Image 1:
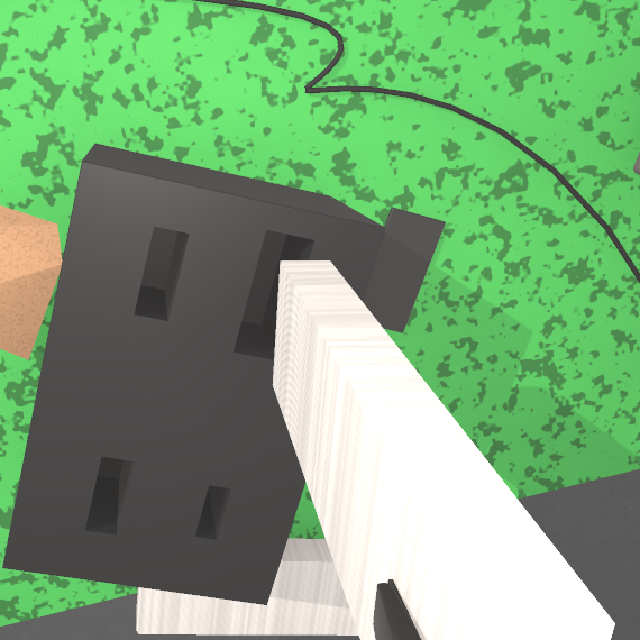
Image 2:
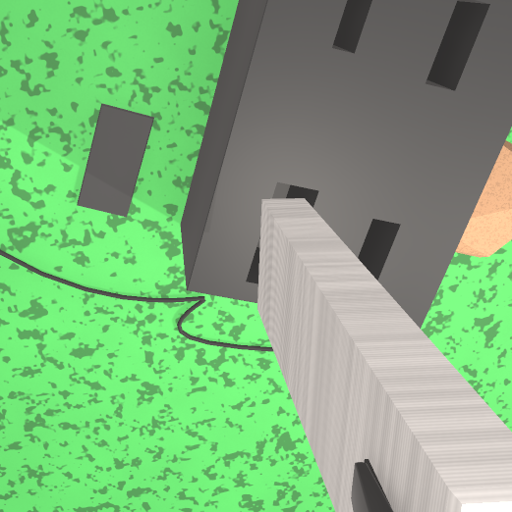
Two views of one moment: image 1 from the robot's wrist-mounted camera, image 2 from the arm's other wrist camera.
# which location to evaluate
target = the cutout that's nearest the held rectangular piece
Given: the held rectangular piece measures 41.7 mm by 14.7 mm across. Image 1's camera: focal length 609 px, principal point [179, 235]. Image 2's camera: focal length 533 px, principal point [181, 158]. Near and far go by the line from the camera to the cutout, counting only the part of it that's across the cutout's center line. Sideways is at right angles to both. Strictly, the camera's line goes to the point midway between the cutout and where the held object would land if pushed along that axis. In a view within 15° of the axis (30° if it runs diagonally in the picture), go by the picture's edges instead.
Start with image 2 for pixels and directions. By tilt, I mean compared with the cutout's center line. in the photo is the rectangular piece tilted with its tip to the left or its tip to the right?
left
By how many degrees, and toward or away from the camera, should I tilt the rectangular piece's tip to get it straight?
4 degrees, toward the camera.
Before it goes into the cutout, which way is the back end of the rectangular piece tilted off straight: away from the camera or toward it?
The back end is tilted 4° toward the camera.
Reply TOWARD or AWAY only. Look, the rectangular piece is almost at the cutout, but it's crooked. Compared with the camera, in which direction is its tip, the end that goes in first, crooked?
AWAY
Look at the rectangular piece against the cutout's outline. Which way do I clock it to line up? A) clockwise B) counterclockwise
A
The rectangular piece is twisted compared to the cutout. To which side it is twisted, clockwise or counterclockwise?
Counterclockwise
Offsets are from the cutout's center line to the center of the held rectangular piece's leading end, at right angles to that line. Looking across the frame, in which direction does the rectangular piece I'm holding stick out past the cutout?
To the left.
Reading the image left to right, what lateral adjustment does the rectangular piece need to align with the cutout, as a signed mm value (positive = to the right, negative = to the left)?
+3 mm
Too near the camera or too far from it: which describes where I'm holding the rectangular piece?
Too near the camera.
